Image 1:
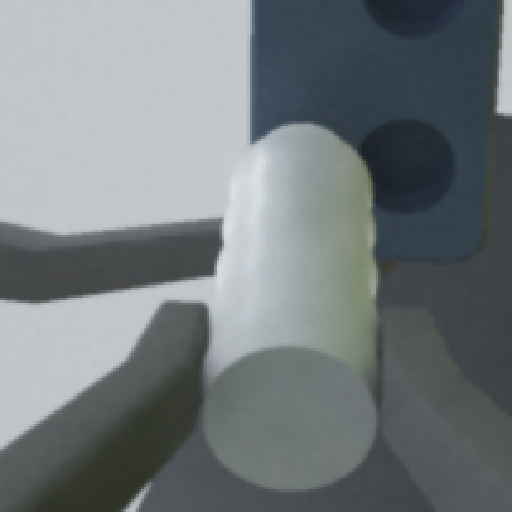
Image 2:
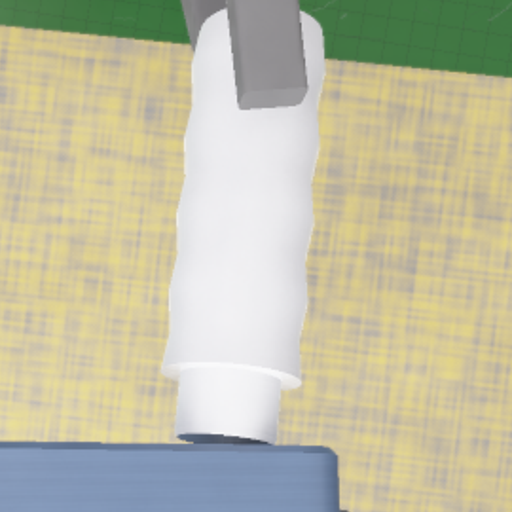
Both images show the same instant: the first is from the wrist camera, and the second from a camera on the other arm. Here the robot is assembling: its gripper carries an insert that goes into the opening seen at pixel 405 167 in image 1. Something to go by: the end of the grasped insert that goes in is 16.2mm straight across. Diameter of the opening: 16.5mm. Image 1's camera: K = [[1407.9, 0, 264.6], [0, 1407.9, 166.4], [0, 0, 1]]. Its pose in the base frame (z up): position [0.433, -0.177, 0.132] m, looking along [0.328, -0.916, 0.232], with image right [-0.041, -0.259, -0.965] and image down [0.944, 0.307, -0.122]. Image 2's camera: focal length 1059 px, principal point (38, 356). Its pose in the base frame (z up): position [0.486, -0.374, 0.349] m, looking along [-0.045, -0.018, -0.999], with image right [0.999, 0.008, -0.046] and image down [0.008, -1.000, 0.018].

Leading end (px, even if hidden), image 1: (302, 166)
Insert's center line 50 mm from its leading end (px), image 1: (294, 326)
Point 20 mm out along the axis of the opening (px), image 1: (406, 210)
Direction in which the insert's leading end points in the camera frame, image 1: [0.05, -0.42, 0.90]
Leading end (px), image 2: (224, 441)
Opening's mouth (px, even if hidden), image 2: (208, 455)
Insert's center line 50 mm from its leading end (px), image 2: (250, 149)
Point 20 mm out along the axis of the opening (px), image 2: (207, 343)
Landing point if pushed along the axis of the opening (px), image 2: (224, 448)
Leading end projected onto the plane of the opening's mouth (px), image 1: (302, 164)
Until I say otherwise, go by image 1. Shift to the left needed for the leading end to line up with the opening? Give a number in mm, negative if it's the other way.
-17
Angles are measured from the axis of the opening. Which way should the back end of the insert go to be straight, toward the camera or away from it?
Toward the camera, by 6°.
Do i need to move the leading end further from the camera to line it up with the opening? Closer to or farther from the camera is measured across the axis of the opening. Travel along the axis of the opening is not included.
No
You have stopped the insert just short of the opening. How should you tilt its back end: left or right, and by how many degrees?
Left, 2°
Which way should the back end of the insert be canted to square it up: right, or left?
It should be canted left.
